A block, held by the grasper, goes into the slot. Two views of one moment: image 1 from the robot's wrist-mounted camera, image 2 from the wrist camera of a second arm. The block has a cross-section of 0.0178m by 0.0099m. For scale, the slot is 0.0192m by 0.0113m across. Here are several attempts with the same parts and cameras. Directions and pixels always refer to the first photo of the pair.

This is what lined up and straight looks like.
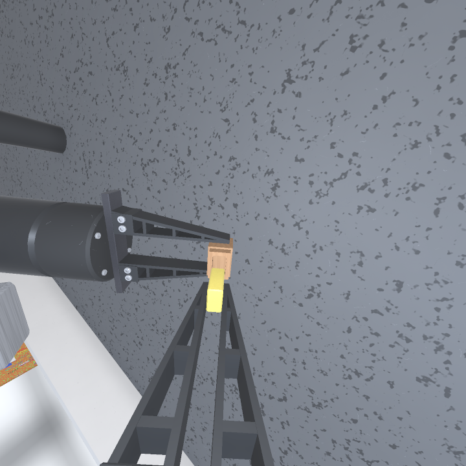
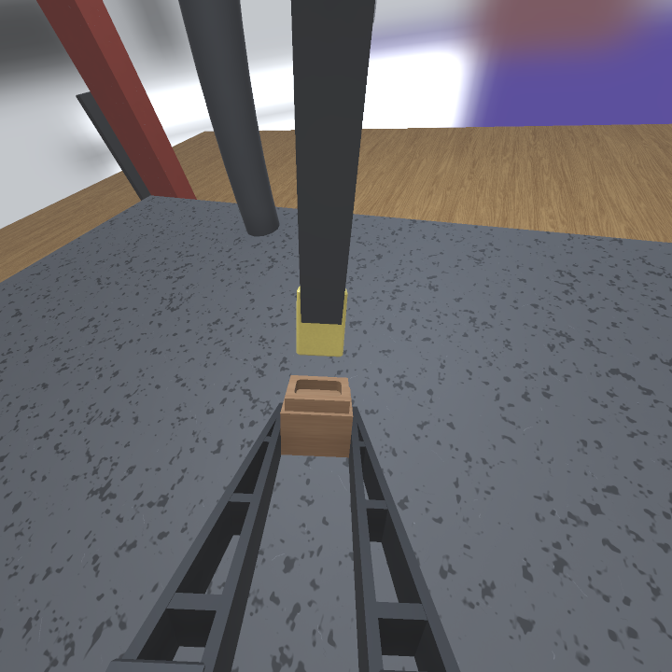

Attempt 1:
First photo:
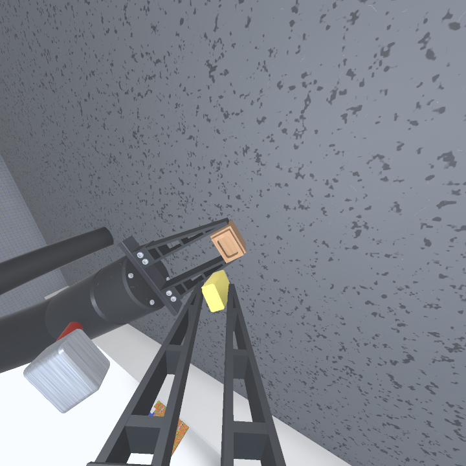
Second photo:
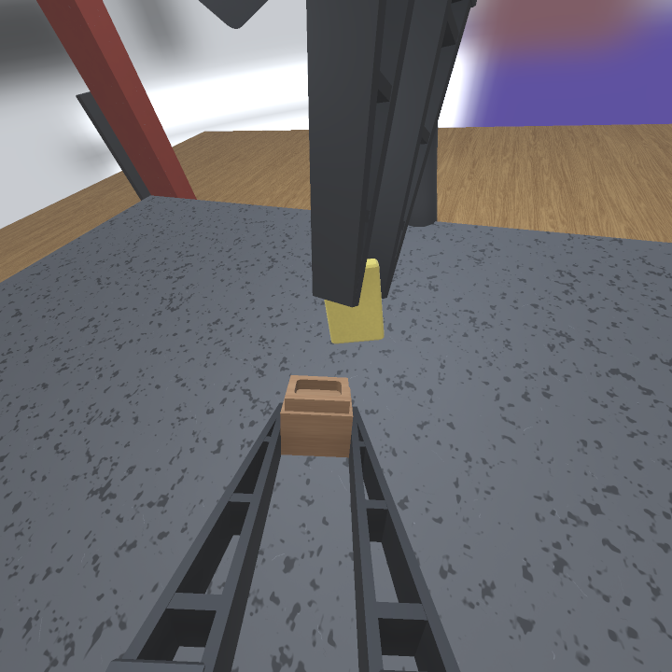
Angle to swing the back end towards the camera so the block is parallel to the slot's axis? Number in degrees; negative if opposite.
-6
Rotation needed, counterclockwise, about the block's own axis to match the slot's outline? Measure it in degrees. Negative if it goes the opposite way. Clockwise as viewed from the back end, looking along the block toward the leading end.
+5
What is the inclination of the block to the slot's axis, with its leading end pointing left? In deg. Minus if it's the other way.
-10
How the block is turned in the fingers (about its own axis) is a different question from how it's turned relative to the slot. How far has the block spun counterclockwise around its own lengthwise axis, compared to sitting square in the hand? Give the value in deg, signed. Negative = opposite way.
+29
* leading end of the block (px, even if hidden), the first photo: [222, 281]
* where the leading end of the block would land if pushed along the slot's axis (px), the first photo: [226, 263]
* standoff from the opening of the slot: 27.7 mm

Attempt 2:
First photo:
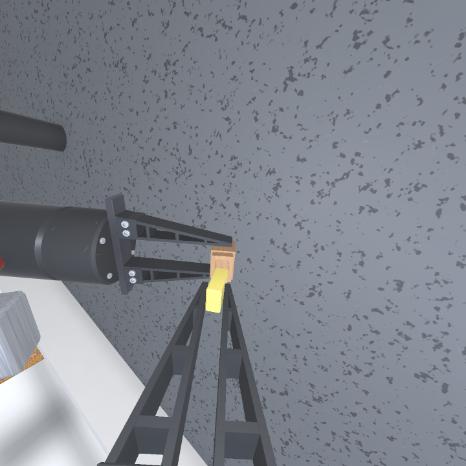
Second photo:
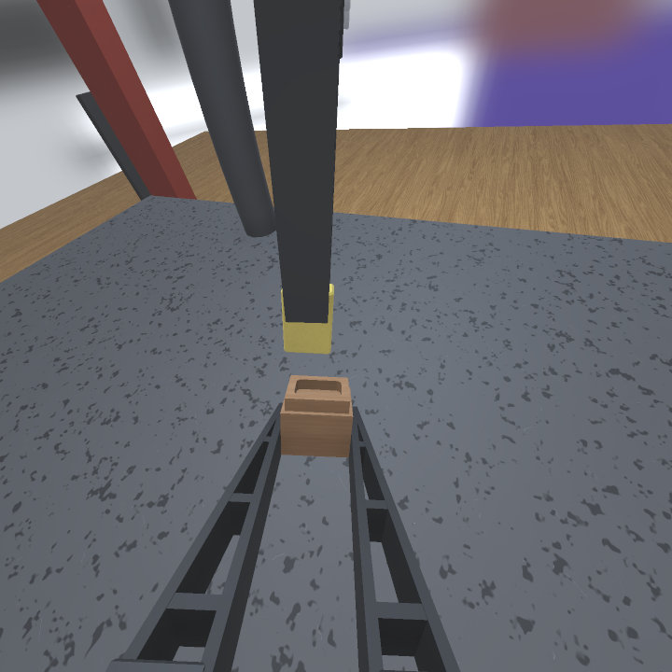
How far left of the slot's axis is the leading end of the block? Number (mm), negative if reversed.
-0.2
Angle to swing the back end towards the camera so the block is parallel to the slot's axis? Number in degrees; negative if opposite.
0
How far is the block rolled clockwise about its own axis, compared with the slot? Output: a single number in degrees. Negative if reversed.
0
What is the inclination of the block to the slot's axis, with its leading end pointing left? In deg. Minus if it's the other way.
-8
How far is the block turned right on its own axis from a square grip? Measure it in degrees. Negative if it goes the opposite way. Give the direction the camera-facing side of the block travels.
0
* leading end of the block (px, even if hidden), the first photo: [221, 278]
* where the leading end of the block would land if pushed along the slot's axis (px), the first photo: [222, 264]
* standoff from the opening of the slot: 18.1 mm

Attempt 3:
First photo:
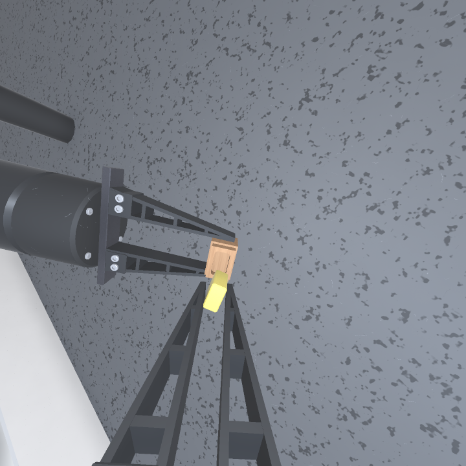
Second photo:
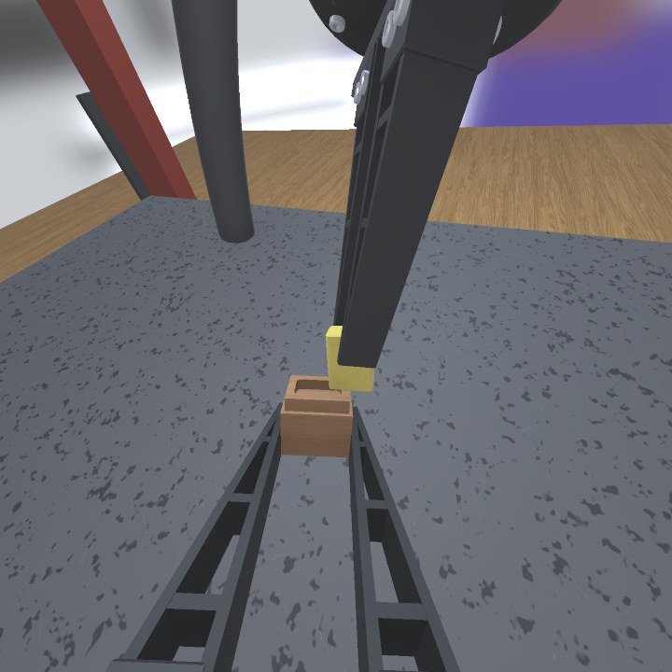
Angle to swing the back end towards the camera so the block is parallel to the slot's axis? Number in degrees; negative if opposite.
-6
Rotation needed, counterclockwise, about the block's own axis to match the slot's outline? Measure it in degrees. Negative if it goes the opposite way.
+11
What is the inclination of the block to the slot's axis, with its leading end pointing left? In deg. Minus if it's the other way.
-1
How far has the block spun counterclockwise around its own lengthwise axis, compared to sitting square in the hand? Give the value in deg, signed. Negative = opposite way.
-19
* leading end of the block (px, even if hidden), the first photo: [217, 281]
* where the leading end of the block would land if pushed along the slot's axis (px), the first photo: [218, 281]
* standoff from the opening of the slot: 1.2 mm

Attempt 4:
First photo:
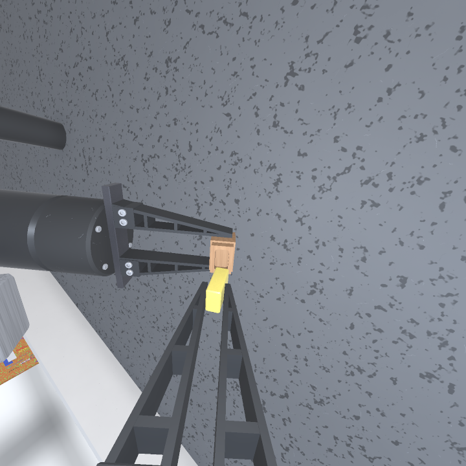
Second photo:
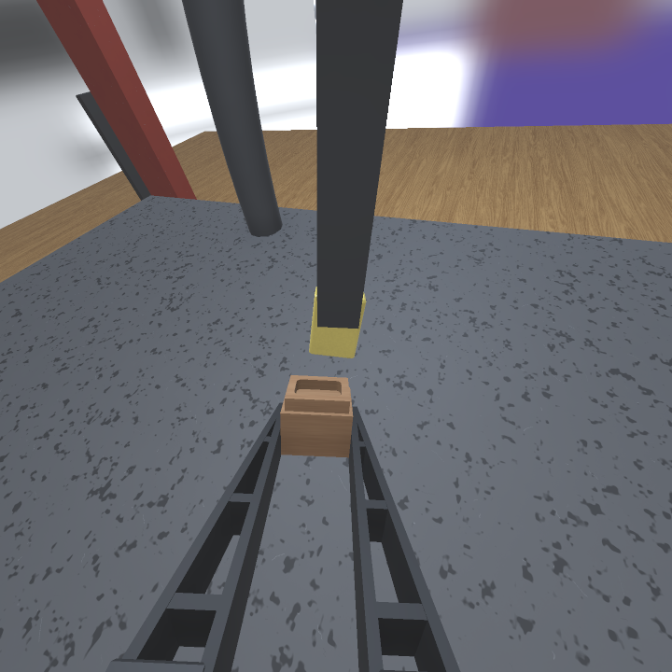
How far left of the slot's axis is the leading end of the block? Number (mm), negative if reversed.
-1.6
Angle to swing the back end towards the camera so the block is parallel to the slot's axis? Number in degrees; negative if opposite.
+5
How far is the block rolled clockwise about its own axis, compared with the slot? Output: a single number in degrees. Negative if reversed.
0
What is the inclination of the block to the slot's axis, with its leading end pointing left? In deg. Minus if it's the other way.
-10
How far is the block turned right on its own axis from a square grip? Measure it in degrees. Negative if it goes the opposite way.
0
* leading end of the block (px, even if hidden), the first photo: [221, 277]
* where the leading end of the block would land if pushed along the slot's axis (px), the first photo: [222, 265]
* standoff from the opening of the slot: 16.7 mm

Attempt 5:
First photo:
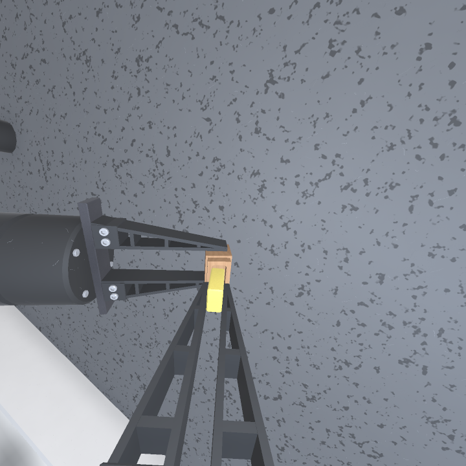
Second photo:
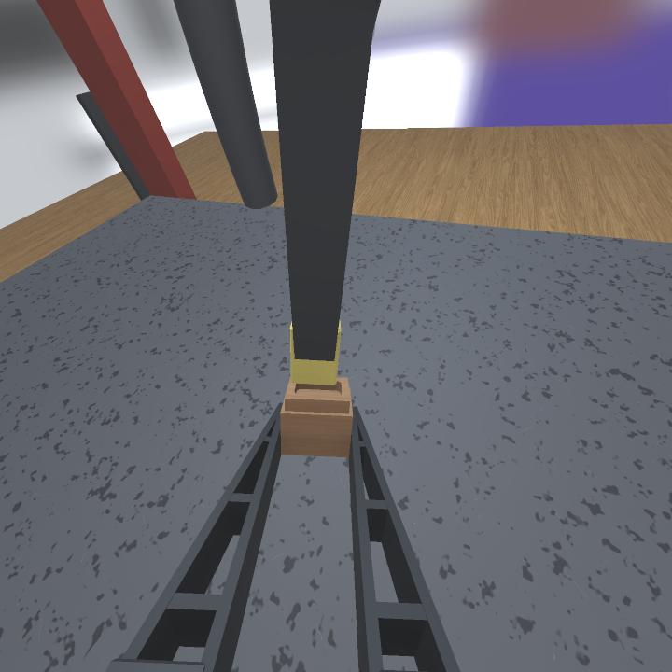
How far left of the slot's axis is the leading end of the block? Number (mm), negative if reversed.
+1.0
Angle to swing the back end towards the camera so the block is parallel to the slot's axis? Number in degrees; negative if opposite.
-1
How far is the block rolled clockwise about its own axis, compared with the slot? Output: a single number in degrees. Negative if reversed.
0
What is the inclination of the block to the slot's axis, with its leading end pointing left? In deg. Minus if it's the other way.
-8
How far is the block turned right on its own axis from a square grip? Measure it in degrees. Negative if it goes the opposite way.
0
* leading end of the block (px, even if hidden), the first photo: [217, 278]
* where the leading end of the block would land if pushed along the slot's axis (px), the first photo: [216, 273]
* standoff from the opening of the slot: 5.5 mm
